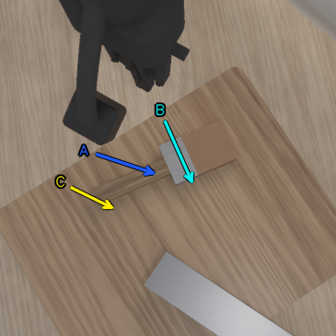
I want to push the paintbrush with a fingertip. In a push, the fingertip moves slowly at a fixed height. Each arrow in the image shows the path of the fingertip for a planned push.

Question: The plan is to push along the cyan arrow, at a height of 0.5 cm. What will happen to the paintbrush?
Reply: It slides, and turns clockwise by about 35° (seen from above).

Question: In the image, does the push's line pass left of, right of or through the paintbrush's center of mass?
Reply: Right of it

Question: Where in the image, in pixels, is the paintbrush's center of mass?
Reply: (172, 164)
